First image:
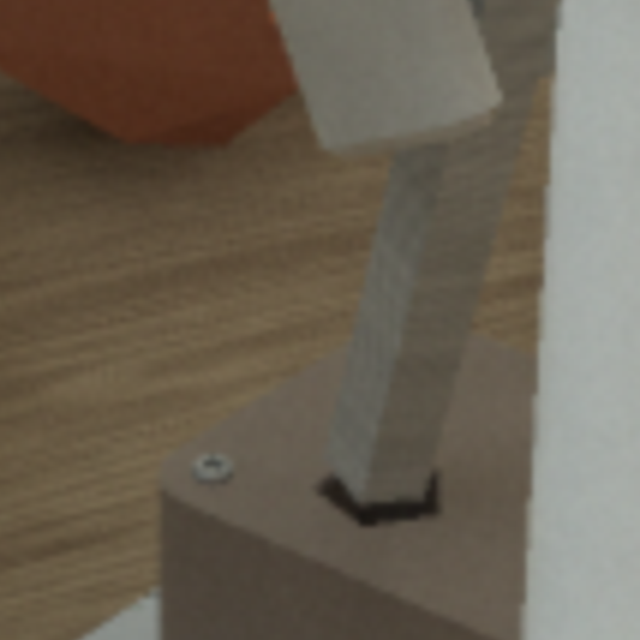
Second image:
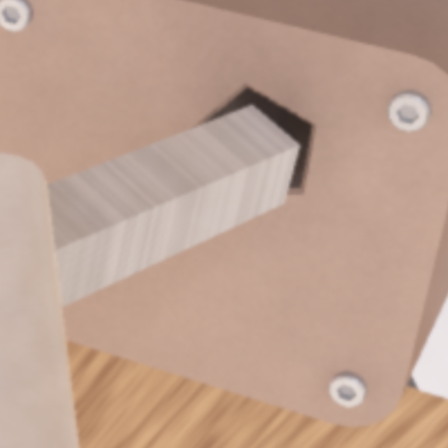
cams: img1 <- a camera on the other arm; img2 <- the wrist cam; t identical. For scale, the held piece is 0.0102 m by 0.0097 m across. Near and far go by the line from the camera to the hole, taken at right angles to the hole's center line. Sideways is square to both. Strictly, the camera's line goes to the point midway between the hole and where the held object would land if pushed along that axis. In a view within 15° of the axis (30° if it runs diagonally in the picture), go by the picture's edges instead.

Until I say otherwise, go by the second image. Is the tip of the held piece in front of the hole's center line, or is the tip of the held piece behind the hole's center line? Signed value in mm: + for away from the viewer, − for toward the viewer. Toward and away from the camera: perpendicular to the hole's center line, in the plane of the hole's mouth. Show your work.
The second image: tip at (254, 158), hole at (256, 145)
The first image: tip at (380, 466), hole at (384, 490)
Let g be the gap along the axis, d the offset away from the second image's camera, and s the offset to the right in the second image
s ≈ 0.6 mm
In the second image it looks 1.1 mm out along the axis: 0.54 g + 0.84 d = 1.1
In the first image it looks 2.2 mm out along the axis: 0.84 g + 0.3 d + 0.44 s = 2.2
Solving: g = 2.4 mm, d = -0.2 mm
So: -0.2
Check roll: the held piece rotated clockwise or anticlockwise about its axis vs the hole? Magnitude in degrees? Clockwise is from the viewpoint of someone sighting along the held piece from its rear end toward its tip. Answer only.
1 degree clockwise
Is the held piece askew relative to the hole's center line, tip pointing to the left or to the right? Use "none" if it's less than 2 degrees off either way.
right
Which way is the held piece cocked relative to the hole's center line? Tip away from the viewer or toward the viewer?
away
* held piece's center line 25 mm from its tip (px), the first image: (426, 284)
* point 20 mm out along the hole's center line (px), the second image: (188, 244)
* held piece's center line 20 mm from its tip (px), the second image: (139, 207)
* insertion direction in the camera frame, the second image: [0.45, -0.53, 0.71]
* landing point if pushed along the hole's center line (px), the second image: (262, 147)
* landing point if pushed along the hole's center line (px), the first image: (378, 488)
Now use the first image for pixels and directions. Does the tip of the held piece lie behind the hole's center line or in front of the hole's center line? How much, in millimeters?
0.3 mm behind
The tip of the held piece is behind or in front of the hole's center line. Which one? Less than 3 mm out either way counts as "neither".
neither
